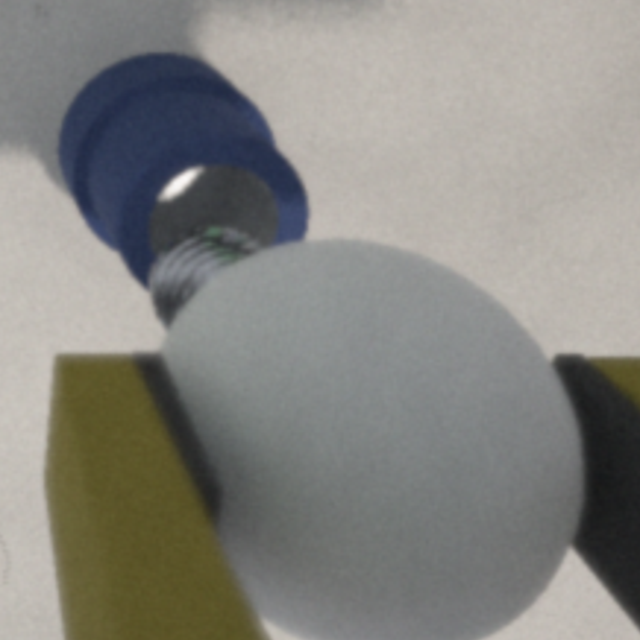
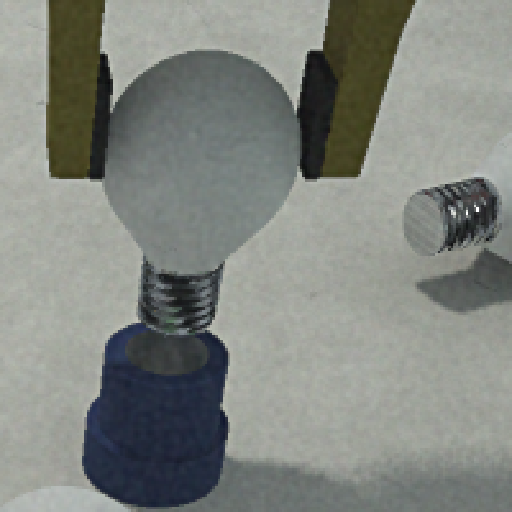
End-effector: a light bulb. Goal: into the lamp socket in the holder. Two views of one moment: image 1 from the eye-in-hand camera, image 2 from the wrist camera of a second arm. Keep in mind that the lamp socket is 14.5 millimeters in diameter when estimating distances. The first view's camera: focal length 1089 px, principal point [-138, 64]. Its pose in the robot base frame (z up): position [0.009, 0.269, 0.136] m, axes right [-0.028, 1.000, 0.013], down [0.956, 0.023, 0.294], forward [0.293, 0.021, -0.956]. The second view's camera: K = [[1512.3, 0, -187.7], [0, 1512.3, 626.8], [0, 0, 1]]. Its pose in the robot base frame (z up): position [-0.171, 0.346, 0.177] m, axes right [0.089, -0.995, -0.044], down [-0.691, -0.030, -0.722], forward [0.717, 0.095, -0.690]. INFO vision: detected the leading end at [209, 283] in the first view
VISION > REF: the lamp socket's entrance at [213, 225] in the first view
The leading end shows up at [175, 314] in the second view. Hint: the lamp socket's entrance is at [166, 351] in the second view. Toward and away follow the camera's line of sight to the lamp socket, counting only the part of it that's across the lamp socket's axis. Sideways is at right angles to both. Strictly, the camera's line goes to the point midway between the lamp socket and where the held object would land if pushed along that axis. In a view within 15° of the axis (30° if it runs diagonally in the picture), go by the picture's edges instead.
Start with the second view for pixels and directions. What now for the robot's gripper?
Swing the light bulb's back end 7° away from the viewer, pivoting on its leading end. Shift the light bulb 0.6 mm to the left and 5.0 mm toward the viewer. Then guide it straight in.
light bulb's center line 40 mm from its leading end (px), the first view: [398, 491]
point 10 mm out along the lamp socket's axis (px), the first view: [245, 267]
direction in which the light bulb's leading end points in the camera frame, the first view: [-0.03, -0.18, 0.98]
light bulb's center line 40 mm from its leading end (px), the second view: [205, 110]
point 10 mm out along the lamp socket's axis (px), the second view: [173, 302]
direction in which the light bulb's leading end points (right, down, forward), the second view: [0.07, 0.64, 0.77]
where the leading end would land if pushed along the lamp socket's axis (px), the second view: [172, 336]
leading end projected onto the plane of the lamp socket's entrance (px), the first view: [196, 263]

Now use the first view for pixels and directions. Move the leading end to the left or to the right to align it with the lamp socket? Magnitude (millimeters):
right, 4.0 mm

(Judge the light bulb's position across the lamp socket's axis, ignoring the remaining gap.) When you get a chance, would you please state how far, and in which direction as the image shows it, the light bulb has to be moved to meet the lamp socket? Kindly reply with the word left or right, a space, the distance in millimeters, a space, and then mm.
right 4.0 mm

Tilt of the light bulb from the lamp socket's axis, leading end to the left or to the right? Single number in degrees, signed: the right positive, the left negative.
-5

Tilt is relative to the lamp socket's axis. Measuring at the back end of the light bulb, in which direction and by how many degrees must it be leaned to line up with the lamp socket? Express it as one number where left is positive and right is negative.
+5°

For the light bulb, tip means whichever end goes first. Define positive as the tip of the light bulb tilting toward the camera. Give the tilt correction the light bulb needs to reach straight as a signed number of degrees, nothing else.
5

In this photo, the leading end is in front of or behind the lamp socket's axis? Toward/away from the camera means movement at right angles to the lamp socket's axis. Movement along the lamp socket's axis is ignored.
behind
